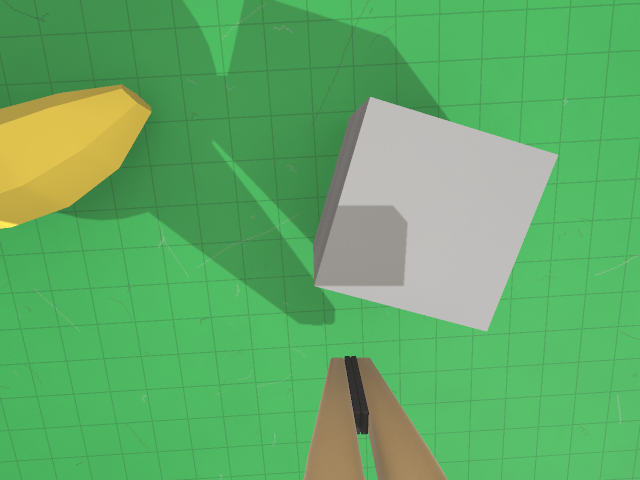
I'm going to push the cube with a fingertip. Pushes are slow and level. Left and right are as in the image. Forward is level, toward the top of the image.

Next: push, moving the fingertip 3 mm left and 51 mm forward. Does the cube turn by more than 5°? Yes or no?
Yes

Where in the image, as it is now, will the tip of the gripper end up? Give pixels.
(344, 226)

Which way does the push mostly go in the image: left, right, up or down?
up

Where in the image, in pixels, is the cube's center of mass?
(408, 209)

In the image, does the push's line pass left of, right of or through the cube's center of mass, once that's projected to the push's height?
Left of it
